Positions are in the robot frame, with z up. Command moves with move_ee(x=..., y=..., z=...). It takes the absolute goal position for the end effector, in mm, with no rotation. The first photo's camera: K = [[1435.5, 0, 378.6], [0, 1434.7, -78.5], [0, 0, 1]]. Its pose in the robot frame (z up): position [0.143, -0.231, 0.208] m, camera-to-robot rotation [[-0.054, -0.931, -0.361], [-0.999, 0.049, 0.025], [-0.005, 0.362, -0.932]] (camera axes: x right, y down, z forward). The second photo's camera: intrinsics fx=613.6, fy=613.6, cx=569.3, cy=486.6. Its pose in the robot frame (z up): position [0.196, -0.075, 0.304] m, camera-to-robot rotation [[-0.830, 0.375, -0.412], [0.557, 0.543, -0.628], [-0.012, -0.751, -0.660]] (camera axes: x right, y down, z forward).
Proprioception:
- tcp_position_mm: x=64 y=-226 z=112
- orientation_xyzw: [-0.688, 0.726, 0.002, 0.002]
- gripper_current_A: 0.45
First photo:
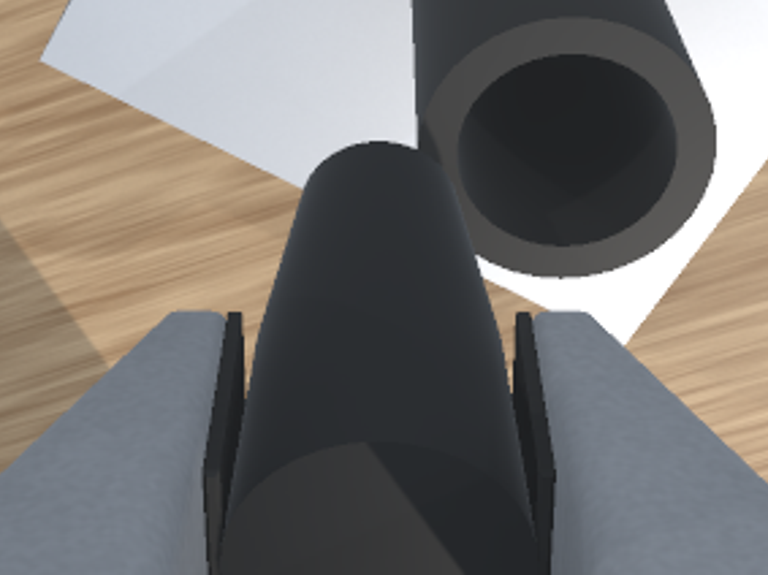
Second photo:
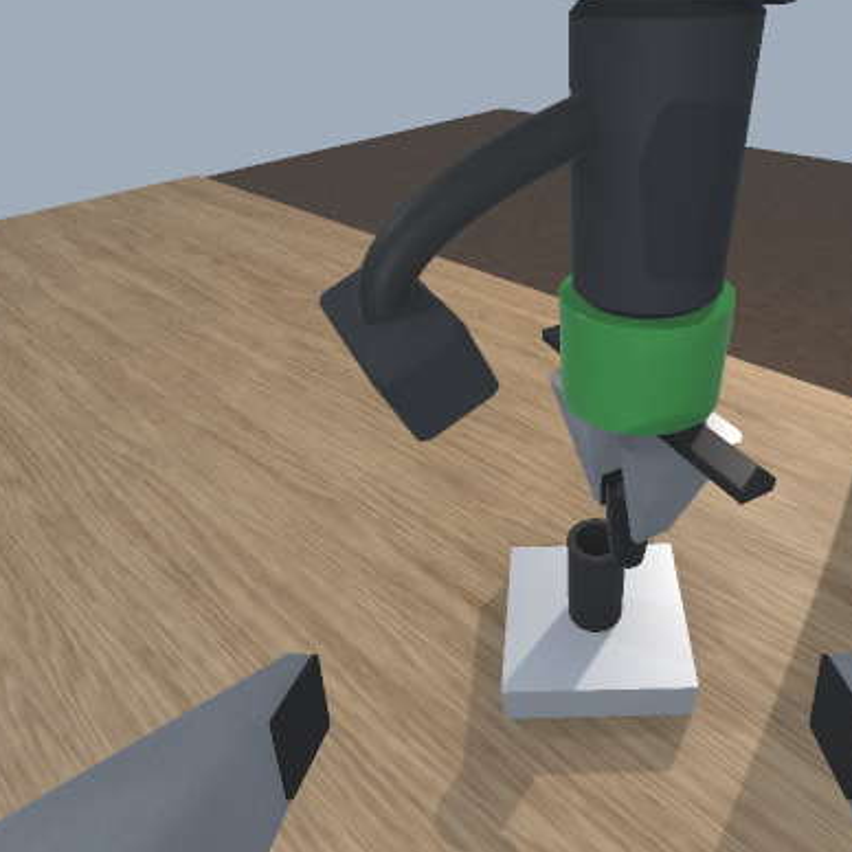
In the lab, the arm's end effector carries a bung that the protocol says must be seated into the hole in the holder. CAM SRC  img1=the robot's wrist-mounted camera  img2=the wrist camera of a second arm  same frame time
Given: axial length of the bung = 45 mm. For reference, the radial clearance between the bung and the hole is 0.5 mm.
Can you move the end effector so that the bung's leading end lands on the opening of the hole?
move_ee(x=68, y=-245, z=110)
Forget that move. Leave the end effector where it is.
move_ee(x=64, y=-226, z=112)
